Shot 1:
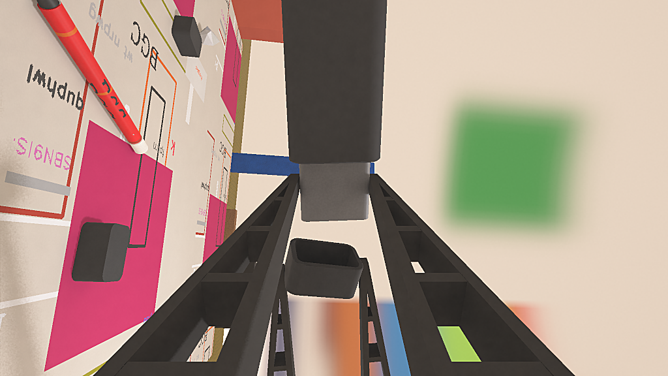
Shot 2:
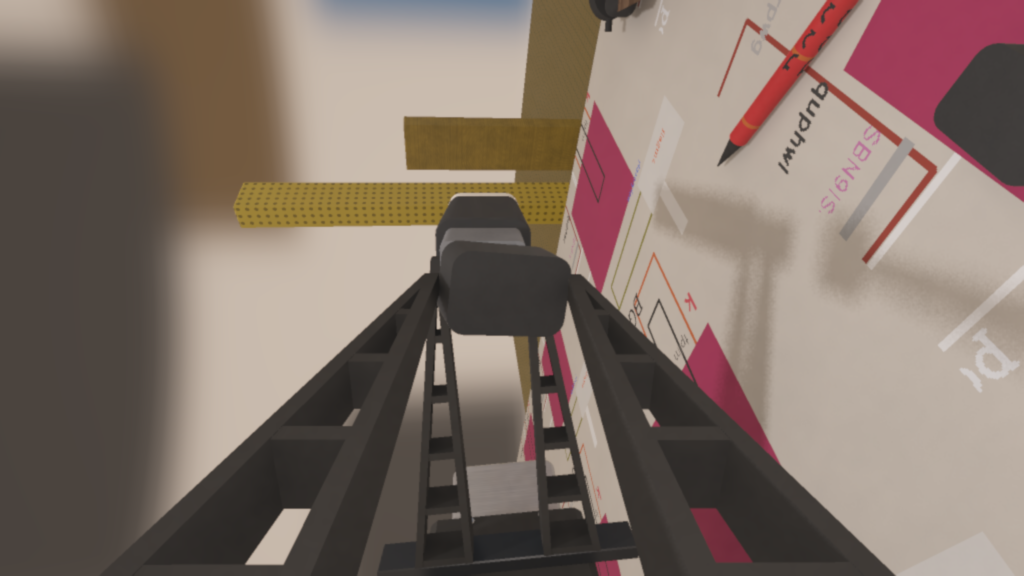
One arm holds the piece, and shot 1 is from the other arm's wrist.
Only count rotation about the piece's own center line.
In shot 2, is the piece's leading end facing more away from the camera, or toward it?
Away
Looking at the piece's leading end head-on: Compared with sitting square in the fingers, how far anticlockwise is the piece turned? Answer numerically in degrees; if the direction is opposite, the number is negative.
+7
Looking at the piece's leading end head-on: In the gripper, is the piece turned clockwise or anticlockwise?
Anticlockwise
